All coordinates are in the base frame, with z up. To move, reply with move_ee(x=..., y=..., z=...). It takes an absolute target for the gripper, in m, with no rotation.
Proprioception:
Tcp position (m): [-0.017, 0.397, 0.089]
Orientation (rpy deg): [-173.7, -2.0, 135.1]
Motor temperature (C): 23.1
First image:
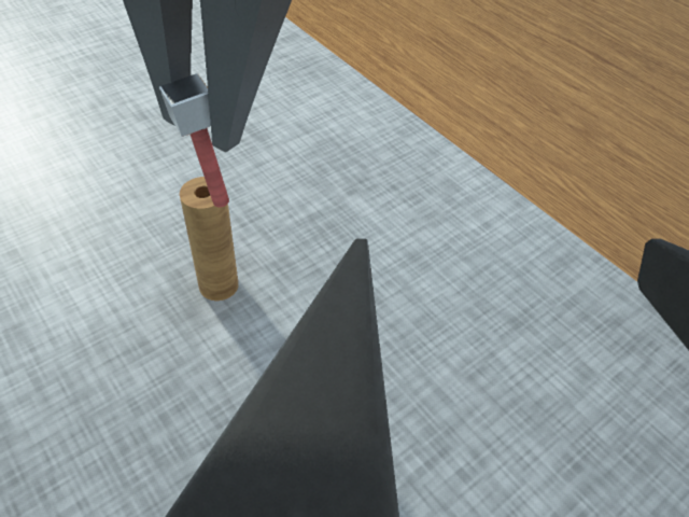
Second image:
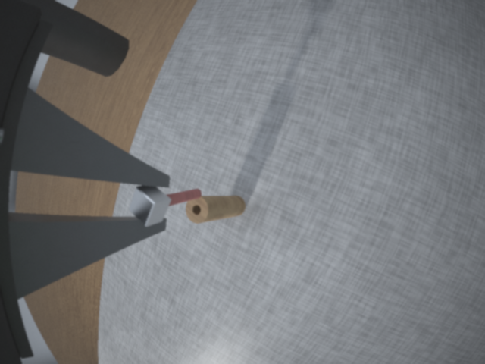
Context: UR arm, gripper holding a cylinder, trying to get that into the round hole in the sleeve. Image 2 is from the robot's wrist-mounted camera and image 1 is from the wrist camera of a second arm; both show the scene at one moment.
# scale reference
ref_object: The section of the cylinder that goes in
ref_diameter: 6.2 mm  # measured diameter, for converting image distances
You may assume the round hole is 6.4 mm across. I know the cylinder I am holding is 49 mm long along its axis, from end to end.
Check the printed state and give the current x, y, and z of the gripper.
[-0.017, 0.397, 0.089]
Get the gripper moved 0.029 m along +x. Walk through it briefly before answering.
Now at [-0.017, 0.397, 0.089]
Move by [0.029, 0.000, 0.000]
x: -0.017 + 0.029 = 0.012
y: 0.397 + 0.000 = 0.397
z: 0.089 + 0.000 = 0.089
=> move_ee(x=0.012, y=0.397, z=0.089)
